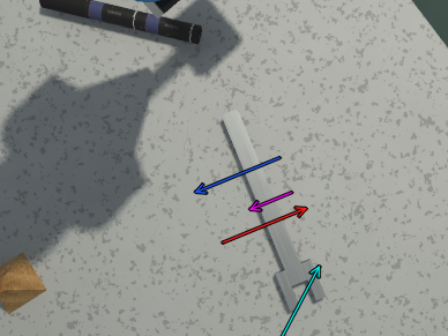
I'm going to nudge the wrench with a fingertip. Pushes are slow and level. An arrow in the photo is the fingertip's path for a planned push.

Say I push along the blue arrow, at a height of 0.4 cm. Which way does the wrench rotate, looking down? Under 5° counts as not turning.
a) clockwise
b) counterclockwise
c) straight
b
